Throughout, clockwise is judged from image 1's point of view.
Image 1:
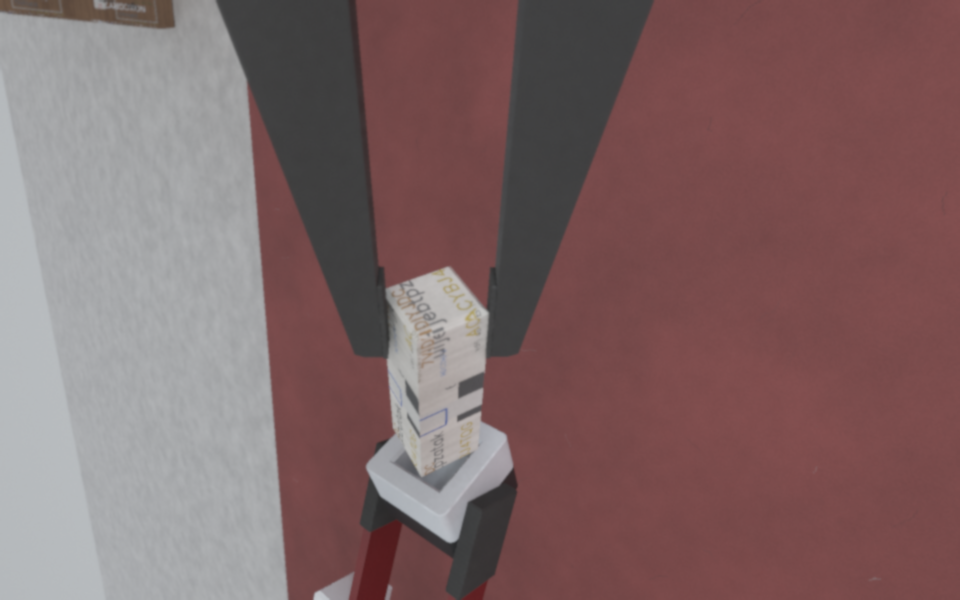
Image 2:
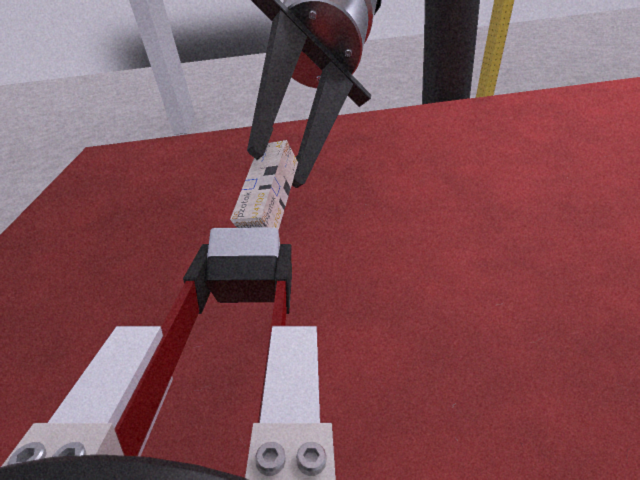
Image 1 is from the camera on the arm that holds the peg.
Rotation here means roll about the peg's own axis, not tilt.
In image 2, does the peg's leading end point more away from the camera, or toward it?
Toward

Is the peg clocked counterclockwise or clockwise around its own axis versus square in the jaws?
Counterclockwise
